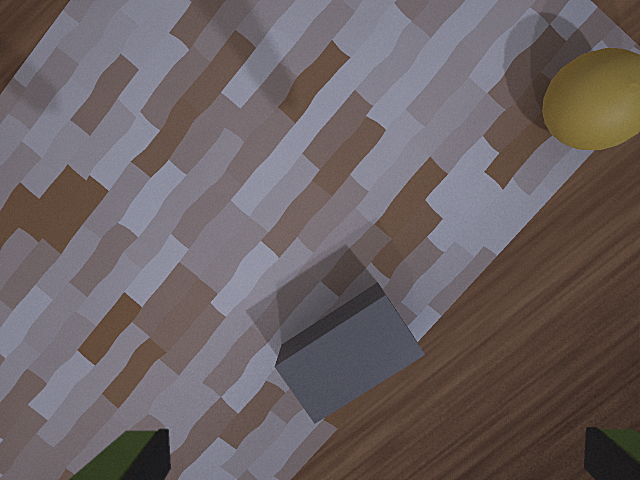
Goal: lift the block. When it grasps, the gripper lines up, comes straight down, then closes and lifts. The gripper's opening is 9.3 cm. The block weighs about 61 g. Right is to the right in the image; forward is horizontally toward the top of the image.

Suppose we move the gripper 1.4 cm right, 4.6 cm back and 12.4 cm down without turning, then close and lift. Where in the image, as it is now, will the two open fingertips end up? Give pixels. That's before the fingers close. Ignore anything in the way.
(288, 387) and (460, 386)

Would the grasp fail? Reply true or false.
true

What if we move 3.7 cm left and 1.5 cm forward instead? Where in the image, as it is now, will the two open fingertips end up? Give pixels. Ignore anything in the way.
(5, 383) and (419, 381)

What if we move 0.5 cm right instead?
(191, 448) and (605, 447)

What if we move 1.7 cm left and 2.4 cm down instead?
(145, 395) and (469, 393)

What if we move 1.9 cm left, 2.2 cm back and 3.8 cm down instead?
(161, 438) and (447, 438)

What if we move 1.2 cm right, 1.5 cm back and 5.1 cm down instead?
(261, 399) and (524, 398)
